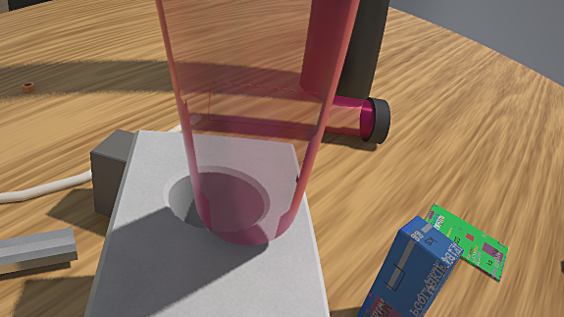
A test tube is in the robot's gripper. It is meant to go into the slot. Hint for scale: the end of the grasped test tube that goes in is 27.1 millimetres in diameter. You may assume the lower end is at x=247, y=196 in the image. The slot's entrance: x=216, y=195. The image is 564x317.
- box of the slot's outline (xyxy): [168, 168, 265, 227]
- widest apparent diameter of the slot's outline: 97 px
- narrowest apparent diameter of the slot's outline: 58 px
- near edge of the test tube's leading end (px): x=242, y=241
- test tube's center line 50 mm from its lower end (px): x=254, y=70
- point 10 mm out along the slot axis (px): x=220, y=166
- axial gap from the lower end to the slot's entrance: 8.7 mm
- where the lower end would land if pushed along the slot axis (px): x=242, y=222
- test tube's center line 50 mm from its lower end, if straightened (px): x=275, y=3
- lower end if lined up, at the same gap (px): x=220, y=170
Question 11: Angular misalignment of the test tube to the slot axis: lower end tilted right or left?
right
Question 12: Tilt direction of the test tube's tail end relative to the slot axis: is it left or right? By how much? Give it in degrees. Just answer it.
left, 4°
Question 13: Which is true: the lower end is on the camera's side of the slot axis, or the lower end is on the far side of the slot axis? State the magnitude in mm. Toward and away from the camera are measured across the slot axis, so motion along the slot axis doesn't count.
camera's side, 10.2 mm
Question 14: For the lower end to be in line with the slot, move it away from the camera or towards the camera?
away
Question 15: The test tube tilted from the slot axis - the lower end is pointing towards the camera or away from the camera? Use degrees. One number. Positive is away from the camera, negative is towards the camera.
29
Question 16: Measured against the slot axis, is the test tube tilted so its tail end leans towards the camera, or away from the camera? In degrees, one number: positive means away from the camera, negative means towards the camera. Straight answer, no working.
-29
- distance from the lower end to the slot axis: 13.0 mm
